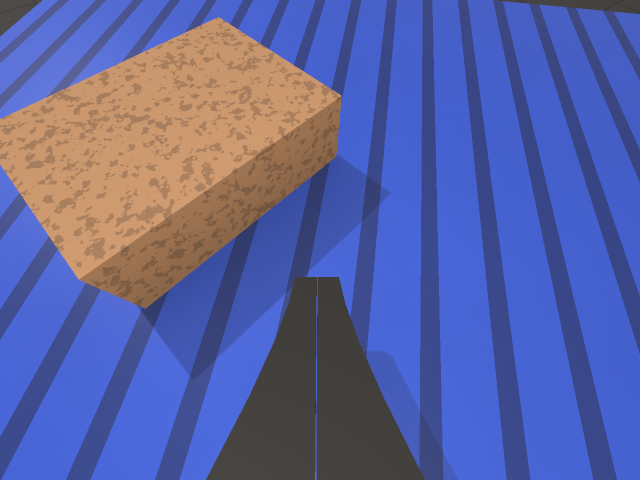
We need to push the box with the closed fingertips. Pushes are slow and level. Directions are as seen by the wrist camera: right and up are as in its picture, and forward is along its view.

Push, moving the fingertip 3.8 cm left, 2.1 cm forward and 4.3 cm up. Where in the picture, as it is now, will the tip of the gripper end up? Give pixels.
[219, 170]

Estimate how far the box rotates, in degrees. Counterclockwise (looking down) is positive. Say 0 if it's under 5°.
0
